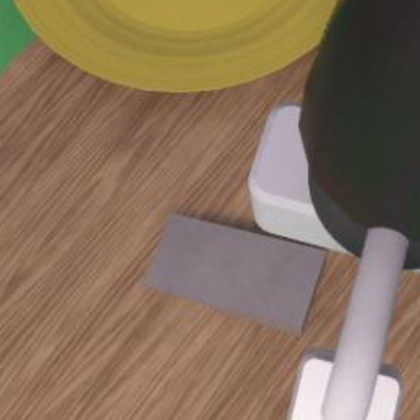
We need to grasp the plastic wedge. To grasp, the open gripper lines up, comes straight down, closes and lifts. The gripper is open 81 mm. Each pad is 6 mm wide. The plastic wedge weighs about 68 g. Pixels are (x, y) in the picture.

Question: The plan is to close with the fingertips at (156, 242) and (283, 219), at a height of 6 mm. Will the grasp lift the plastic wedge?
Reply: No.
